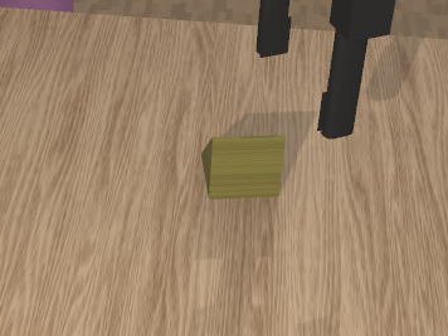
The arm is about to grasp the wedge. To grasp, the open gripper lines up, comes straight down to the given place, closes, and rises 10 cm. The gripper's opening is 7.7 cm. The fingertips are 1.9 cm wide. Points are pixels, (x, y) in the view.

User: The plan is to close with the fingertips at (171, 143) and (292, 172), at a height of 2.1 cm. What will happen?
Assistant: It's held firmly, and lifts cleanly.
